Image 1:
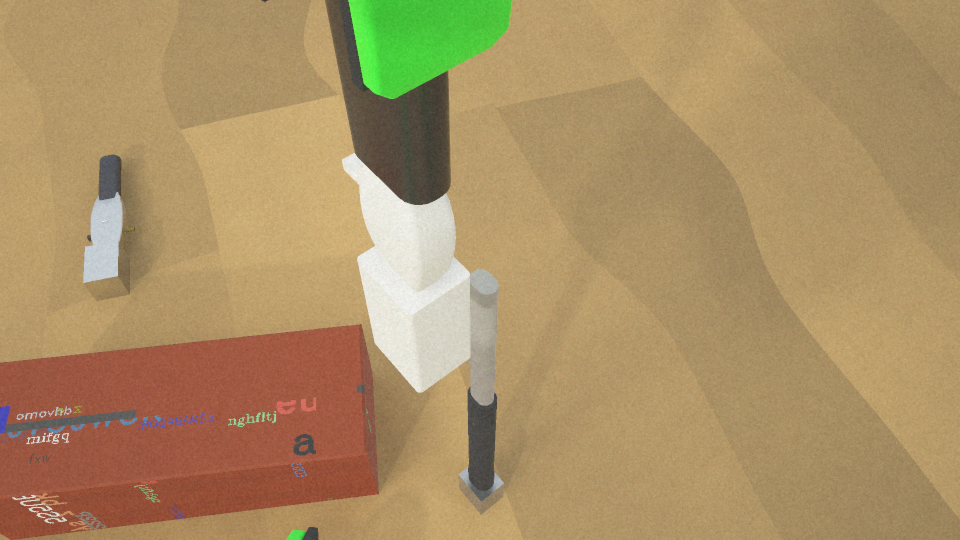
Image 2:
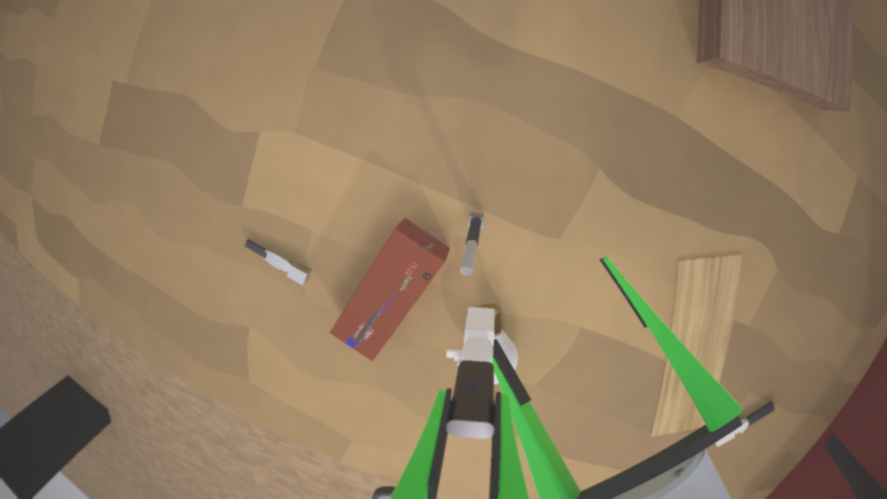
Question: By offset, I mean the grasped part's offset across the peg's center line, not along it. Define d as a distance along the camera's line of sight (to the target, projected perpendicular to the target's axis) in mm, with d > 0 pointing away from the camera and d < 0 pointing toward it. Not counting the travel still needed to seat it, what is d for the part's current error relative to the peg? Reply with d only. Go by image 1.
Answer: -16
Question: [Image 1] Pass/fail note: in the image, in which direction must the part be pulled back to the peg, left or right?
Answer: Right
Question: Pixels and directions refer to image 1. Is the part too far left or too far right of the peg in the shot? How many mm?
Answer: Left, 10 mm
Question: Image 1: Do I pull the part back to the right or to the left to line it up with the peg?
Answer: right
